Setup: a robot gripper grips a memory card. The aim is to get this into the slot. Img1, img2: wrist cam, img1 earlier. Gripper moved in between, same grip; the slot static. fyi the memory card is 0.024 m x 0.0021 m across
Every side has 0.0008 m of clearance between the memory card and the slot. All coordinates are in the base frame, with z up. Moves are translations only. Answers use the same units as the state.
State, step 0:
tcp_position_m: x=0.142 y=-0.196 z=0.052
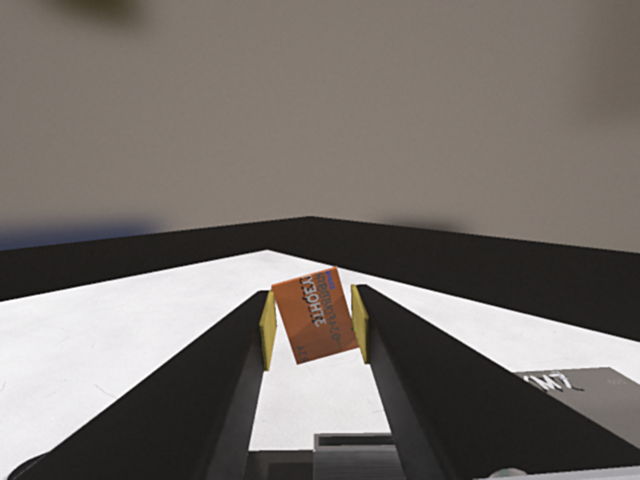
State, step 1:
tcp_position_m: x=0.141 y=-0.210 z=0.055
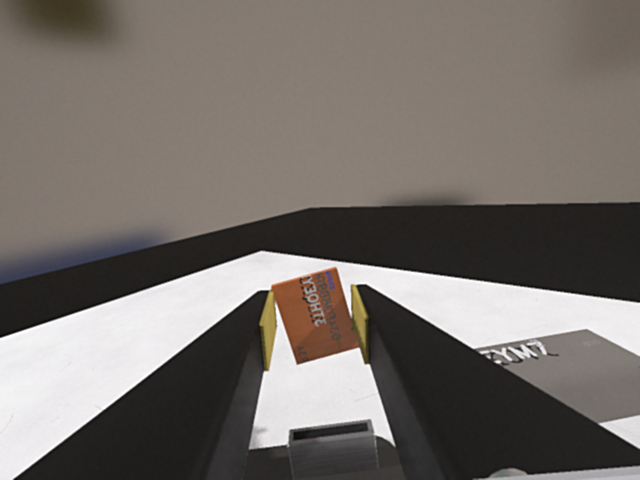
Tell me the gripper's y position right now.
-0.210

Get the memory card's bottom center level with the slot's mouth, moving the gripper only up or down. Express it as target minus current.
x=0.000 y=0.000 z=-0.019

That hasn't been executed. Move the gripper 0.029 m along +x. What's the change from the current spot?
x=0.029 y=0.000 z=0.000
